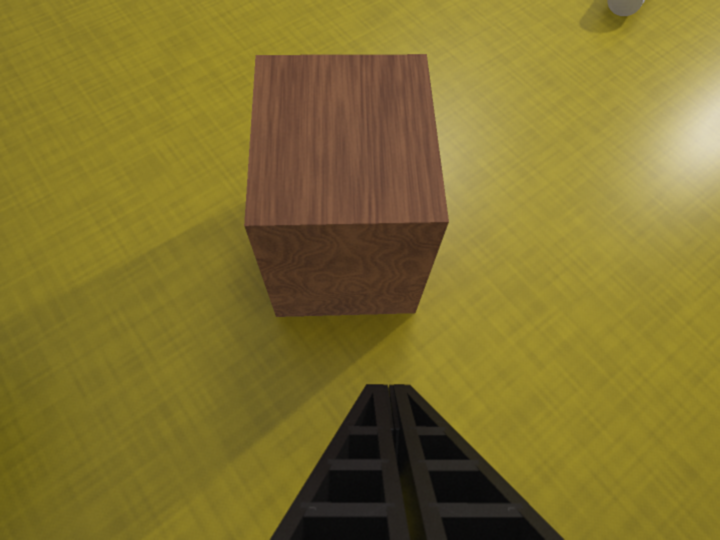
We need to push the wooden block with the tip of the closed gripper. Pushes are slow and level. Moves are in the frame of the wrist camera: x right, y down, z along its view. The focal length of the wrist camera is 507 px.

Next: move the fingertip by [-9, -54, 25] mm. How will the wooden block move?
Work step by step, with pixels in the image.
The push goes from [387, 410] to [349, 198].
In the image, it goes mostly up.
The center of mass is at [344, 198]. Projected to the push's height, it's at [344, 169].
The push's line passes through the center of mass.
Pushing up, through the center of mass, slides it with almost no turn.
Answer: It slides along with almost no turn.
